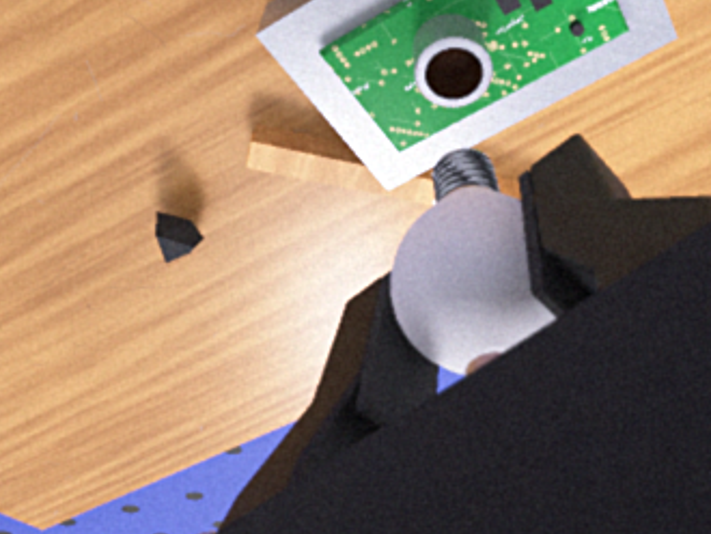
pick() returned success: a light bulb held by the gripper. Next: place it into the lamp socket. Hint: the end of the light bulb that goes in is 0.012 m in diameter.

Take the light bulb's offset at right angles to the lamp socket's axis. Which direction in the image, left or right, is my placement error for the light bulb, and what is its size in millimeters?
Left, 1.8 mm
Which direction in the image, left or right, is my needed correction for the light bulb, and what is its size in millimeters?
Right, 1.8 mm
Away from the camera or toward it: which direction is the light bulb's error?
Away from the camera.
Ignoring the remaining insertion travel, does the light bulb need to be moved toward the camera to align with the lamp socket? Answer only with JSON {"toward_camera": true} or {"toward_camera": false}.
{"toward_camera": true}
